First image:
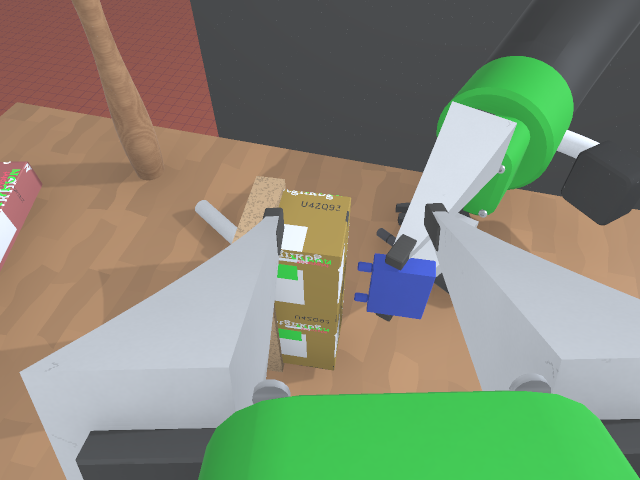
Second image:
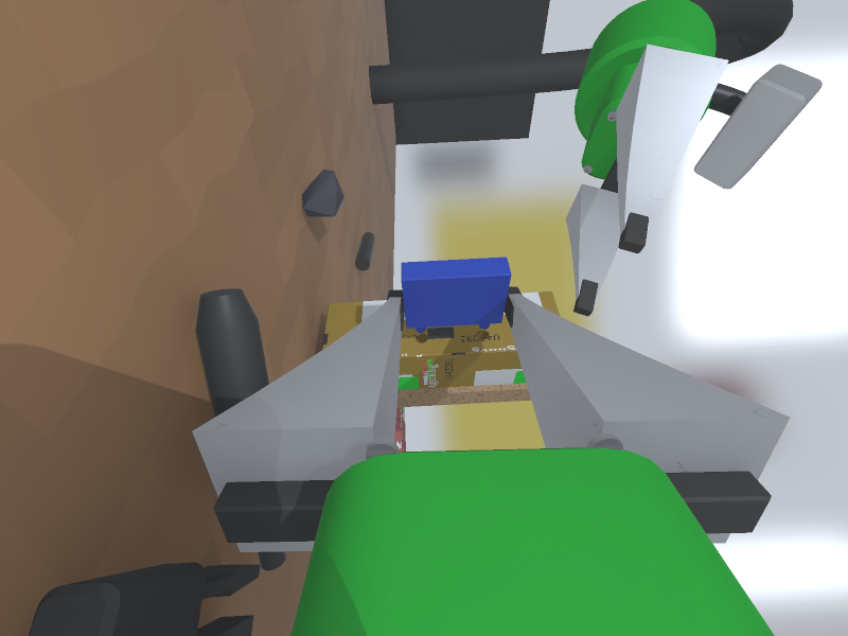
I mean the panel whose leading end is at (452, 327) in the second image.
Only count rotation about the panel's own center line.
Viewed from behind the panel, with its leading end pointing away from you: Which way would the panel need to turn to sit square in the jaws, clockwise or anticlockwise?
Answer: clockwise
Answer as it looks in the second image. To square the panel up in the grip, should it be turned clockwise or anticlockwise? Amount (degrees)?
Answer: 2° clockwise
